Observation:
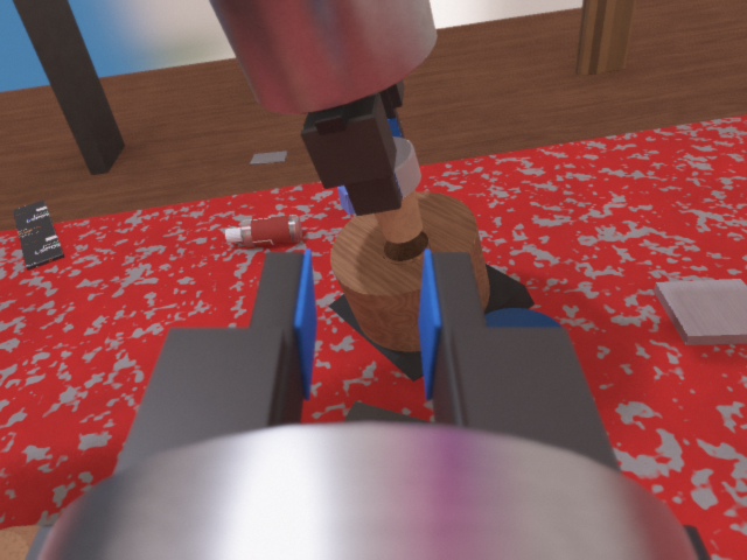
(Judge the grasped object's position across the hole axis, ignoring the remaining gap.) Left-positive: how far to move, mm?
1.2 mm

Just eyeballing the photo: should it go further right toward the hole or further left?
It should go further left.
